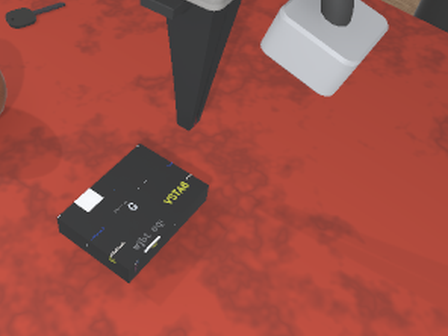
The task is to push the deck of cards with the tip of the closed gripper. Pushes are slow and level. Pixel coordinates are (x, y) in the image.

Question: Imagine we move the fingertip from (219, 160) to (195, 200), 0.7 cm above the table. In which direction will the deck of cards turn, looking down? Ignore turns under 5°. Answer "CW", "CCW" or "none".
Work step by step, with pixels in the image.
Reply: In the image, it goes mostly down.
The center of mass is at (134, 208).
The push's line passes right of the center of mass.
Pushing down, right of the center of mass, turns it clockwise.
Answer: CW
